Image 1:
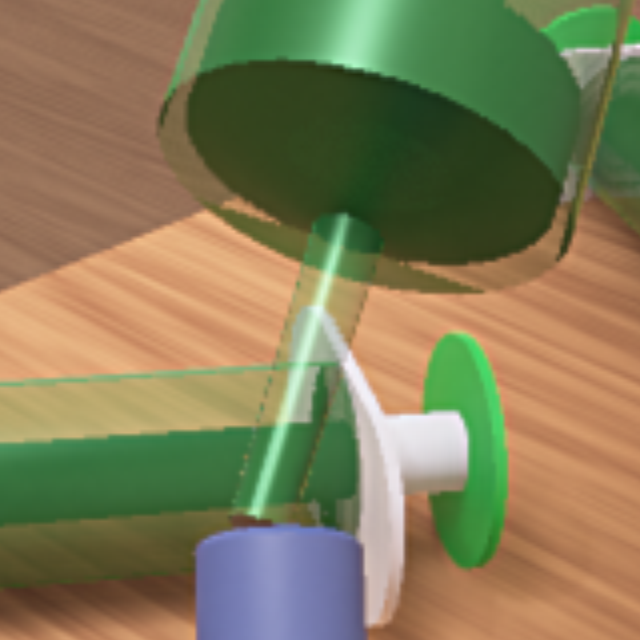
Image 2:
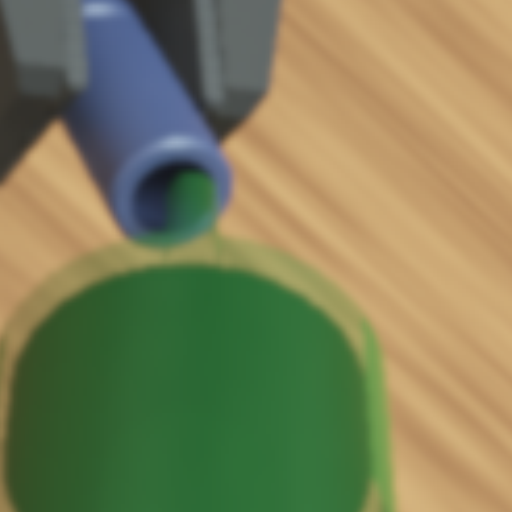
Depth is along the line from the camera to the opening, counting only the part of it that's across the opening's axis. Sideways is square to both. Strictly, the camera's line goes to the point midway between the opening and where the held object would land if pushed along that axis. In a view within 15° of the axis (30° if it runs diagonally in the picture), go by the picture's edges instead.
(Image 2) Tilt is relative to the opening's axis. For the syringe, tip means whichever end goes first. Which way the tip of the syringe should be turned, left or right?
It should be turned to the left.
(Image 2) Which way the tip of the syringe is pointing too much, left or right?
It points too much to the right.
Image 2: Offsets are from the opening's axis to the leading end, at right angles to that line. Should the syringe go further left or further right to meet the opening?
left
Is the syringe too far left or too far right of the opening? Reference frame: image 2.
right
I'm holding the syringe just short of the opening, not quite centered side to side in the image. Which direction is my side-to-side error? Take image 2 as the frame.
Rightward.
